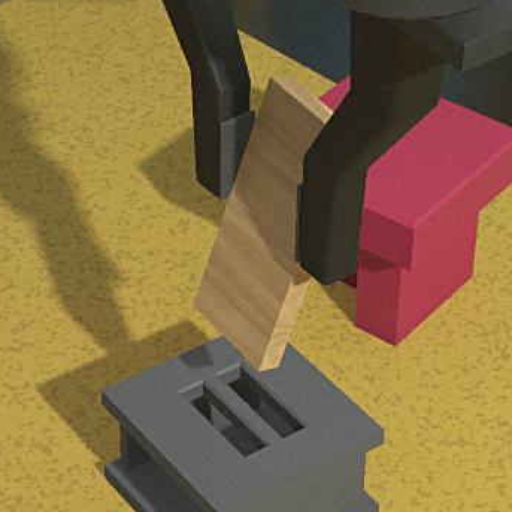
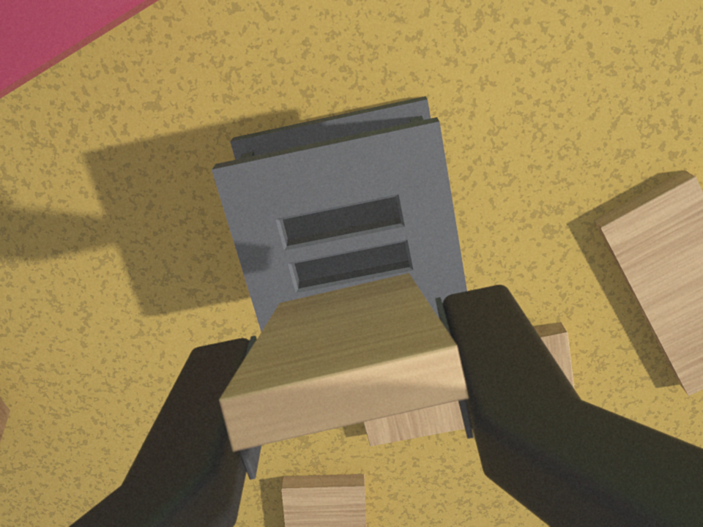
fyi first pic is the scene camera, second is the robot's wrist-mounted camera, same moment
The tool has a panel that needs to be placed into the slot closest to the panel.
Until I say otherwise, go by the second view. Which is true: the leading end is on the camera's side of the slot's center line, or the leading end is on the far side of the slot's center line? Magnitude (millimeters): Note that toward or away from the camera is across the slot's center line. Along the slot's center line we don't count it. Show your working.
The second view: leading end at [347, 302], slot at [350, 266]
The first view: leading end at [234, 336], slot at [223, 417]
Let g be the gap along the axis, d the offset away from the second view's camera, and s the offset to the right in the second view
s ≈ -0.6 mm
In the second view it looks 6.8 mm out along the axis: 0.41 g + 0.91 d = 6.8
In the first view it looks 18.2 mm out along the axis: 0.73 g - 0.26 d - 0.63 s = 18.2
Solving: g = 23.3 mm, d = -3.0 mm
So: 3.0 mm to the camera's side
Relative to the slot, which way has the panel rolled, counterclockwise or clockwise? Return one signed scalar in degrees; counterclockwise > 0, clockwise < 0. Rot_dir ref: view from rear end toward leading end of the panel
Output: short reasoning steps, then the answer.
Across its leading end, its midline runs from [283, 317] to [412, 287]
Matched to the slot, that would run from [283, 315] to [412, 288]
So it's rolled about 1° counterclockwise
So: 1
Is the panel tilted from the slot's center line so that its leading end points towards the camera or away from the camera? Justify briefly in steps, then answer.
If it were straight, the panel would be seen about 27° from end-on
It's seen about 10° from end-on
Its rear end leans 27 - 10 = 17° towards the camera, so its leading end points away from the camera
So: Away
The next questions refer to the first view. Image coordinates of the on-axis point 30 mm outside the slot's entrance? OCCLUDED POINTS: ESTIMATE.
[224, 318]
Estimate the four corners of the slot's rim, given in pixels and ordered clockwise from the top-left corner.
[180, 391], [203, 381], [267, 443], [244, 455]
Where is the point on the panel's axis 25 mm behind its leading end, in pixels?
[266, 245]
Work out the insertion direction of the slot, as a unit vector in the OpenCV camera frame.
[-0.02, 0.81, 0.58]
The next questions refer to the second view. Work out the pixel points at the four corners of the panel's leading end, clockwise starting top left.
[279, 302], [408, 272], [415, 301], [286, 331]
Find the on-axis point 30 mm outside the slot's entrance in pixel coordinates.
[350, 332]
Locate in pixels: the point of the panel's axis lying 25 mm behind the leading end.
[346, 328]
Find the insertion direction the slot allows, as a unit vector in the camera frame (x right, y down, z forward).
[0.00, -0.40, 0.91]
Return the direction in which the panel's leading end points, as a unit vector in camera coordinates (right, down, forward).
[0.00, -0.11, 0.99]
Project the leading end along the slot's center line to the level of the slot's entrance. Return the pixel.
[348, 254]
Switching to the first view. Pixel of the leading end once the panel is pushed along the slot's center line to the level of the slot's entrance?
[234, 412]
